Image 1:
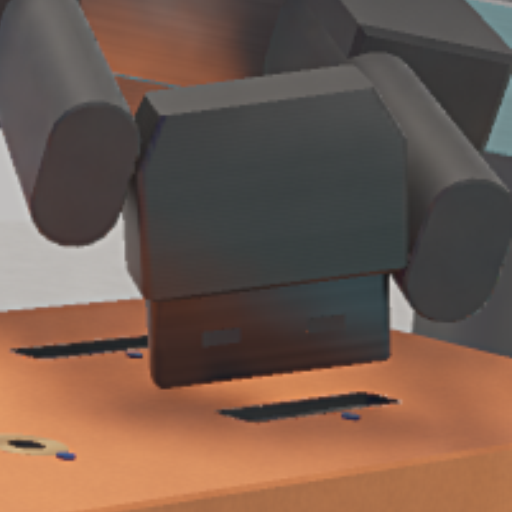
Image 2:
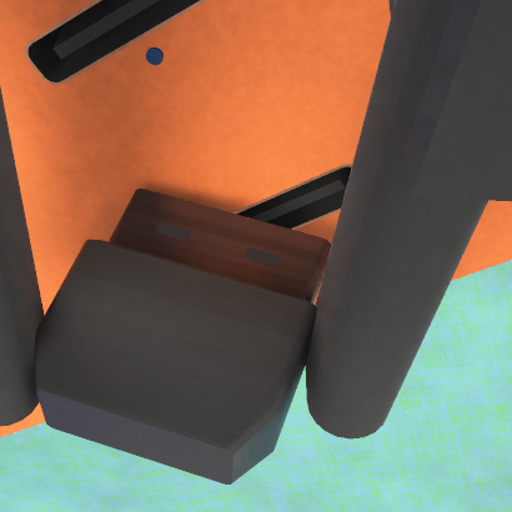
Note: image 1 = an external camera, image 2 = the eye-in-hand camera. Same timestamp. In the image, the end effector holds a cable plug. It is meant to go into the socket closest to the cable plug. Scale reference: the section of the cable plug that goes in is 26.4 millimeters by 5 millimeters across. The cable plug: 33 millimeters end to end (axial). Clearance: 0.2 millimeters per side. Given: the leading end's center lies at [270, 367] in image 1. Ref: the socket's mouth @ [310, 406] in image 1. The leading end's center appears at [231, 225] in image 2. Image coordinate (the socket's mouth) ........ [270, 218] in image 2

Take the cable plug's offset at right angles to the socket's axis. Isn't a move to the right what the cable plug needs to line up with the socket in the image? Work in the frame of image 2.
Yes
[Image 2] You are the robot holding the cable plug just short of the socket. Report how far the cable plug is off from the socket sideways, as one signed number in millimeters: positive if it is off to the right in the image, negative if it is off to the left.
-4.7 mm
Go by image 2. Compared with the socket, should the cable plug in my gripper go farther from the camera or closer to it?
It should go farther from the camera.
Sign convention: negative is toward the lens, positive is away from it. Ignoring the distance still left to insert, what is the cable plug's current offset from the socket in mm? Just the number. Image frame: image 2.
-1.1
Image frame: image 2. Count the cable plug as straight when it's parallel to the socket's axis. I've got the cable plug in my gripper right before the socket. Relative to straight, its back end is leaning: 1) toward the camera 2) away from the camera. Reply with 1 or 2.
2
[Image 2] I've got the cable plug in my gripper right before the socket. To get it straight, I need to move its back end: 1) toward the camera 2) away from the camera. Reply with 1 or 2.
1
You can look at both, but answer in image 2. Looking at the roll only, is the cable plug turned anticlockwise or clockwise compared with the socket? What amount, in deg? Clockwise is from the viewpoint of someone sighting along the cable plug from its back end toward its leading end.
36° clockwise
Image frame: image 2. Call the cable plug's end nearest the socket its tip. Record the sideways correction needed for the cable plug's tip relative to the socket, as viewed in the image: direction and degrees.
Left, 11°
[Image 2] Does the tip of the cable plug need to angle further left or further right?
Further left
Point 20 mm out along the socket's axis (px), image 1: [332, 231]
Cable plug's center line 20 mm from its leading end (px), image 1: [262, 200]
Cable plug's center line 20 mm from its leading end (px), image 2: [176, 348]
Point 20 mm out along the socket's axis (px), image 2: [253, 325]
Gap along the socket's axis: 3.9 mm
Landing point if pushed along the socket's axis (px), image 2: [235, 205]
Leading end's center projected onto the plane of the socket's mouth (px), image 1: [265, 401]
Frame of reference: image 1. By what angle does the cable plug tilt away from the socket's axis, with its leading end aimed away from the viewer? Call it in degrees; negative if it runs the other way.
13
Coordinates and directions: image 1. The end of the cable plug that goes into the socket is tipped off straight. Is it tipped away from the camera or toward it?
away
